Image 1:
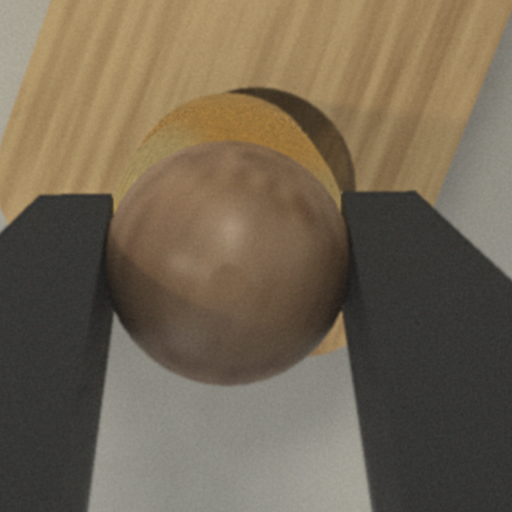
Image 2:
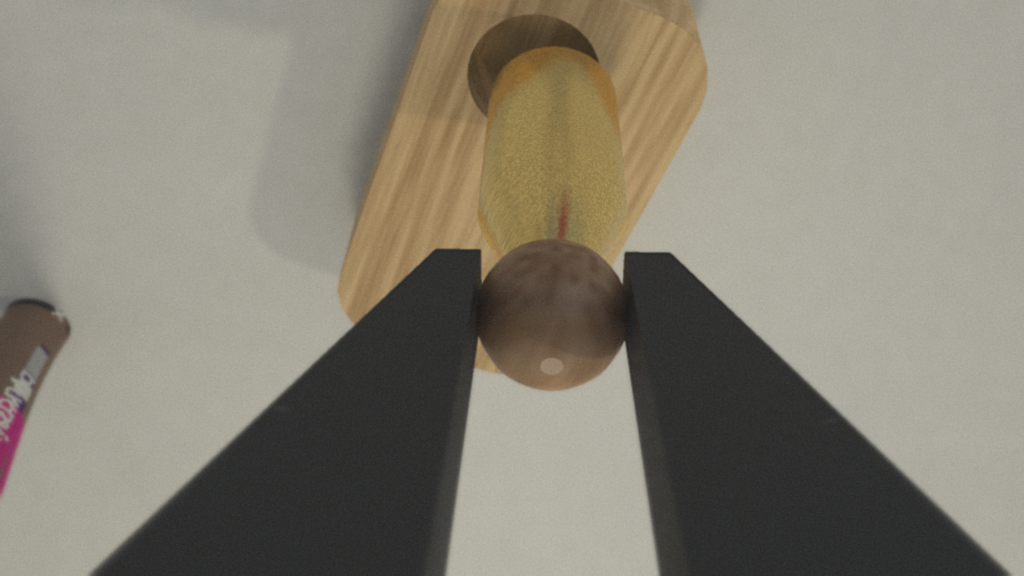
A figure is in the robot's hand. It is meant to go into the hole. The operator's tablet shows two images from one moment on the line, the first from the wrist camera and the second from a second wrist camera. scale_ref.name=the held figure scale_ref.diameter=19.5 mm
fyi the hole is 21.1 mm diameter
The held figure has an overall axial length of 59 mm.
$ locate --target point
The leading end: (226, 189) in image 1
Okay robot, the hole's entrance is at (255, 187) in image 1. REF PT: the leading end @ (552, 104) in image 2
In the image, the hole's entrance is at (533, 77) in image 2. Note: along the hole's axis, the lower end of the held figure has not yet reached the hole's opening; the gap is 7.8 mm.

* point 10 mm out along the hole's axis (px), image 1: (257, 197)
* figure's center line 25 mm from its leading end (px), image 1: (227, 219)

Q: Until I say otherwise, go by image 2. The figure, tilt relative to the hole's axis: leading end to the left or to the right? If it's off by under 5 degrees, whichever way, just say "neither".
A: neither

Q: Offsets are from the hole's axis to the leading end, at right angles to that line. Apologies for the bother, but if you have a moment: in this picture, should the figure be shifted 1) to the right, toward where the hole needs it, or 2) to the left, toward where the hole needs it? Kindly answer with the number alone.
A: 2

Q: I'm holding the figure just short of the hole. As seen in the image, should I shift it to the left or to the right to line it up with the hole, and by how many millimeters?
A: To the left, 3.1 mm
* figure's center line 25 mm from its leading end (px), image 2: (552, 194)
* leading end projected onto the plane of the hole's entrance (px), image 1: (226, 182)
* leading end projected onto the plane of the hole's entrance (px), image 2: (552, 80)

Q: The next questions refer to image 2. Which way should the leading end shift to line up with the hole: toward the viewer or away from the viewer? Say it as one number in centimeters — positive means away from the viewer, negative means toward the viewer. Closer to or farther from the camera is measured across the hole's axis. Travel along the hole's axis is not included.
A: -0.06
